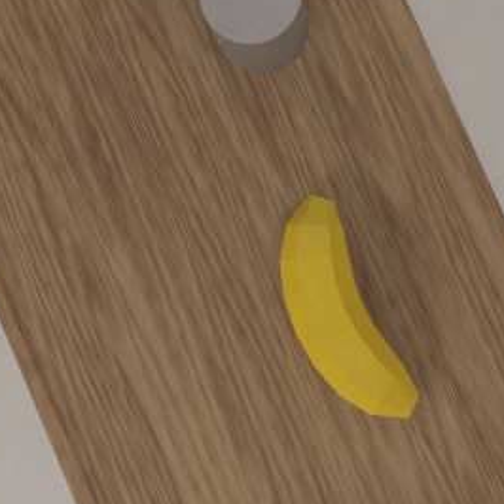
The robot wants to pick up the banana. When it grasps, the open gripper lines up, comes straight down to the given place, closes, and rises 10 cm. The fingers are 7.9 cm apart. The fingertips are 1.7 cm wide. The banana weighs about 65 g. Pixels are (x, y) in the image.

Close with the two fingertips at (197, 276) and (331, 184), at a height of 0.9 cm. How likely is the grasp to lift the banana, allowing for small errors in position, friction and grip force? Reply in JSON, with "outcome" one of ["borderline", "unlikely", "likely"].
{"outcome": "borderline"}
